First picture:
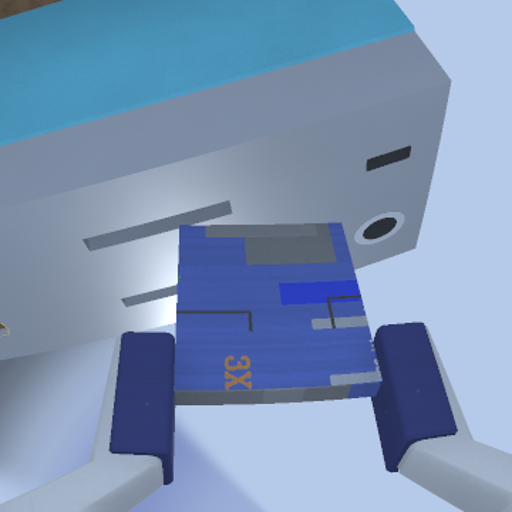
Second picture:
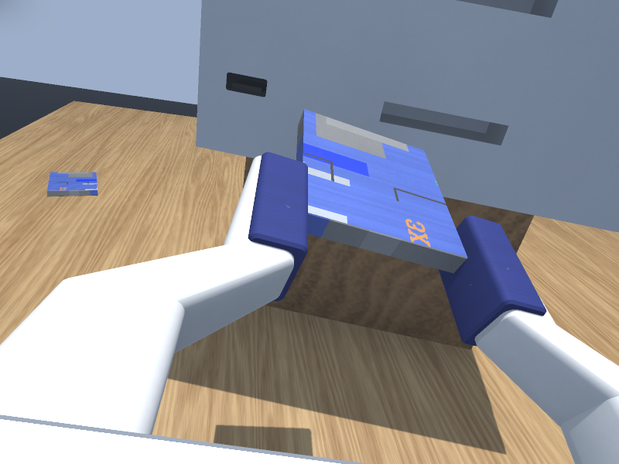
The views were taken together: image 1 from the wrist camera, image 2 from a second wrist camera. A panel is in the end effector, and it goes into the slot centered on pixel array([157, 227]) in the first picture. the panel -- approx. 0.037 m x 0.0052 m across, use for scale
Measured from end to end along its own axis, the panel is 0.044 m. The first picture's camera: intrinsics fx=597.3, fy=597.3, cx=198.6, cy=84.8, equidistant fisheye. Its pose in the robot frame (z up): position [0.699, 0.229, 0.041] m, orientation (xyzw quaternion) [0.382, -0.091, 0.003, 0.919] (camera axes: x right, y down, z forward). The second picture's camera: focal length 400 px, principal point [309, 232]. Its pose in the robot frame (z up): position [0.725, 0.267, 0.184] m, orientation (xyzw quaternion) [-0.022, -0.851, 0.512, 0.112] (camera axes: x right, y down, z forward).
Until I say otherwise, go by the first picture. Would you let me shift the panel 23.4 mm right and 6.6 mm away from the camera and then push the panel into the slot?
Not yet. That move goes the wrong way. Swing the panel's rear end 10° right and 15° away from the camera, pivoting on its leading end. Roll it 11° counterclockwise, as seen from its rear end. Move the panel 23.4 mm left and 6.6 mm away from the camera. Then guide it straight in.
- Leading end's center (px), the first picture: [260, 232]
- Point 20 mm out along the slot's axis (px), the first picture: [172, 296]
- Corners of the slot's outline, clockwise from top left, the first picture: [82, 239], [229, 200], [232, 213], [89, 251]
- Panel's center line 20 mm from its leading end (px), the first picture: [268, 298]
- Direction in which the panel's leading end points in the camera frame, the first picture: [0.00, -0.49, 0.87]
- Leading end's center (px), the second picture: [362, 138]
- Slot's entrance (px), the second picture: [443, 123]
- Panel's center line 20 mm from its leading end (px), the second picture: [370, 178]
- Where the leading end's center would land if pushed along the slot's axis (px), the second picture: [362, 128]
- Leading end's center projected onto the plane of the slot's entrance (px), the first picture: [245, 187]
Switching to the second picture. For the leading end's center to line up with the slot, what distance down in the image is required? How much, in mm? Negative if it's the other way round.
-2.1
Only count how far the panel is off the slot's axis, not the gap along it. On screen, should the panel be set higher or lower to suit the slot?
higher
